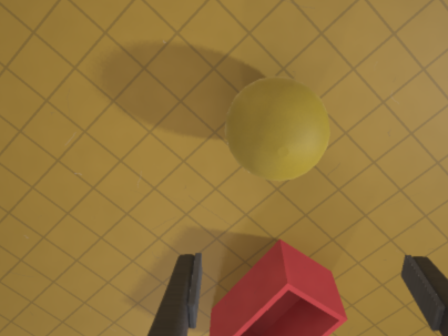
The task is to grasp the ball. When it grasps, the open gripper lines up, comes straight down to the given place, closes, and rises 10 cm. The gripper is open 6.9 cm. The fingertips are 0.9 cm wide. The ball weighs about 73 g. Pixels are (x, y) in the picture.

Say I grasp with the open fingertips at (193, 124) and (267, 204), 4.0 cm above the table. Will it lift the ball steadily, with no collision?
No.
